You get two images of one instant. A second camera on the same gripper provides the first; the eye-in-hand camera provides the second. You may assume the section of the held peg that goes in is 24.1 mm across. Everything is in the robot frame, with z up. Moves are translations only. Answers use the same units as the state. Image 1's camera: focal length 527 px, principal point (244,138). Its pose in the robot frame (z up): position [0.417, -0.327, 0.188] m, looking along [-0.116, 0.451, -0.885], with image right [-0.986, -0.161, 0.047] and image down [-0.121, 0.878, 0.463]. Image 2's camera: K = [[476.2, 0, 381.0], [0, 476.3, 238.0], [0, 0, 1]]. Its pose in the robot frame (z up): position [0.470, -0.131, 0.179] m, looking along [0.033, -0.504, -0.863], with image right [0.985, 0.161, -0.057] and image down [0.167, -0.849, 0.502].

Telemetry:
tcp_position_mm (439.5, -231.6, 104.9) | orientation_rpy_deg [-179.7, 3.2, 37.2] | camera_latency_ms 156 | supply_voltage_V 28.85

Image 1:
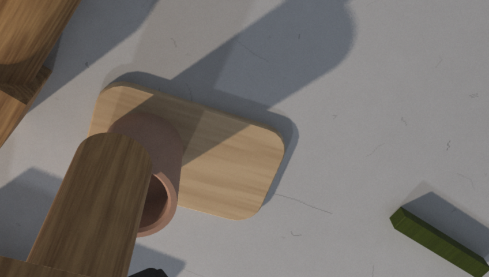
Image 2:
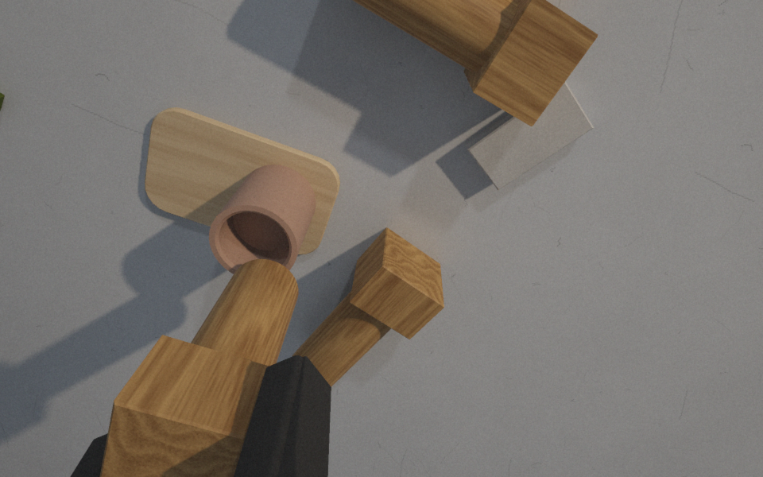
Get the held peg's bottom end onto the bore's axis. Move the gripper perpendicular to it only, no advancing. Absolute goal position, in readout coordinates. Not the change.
(433.9, -216.1, 104.9)

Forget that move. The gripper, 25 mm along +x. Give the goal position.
(464.5, -231.6, 104.9)

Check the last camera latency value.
156 ms
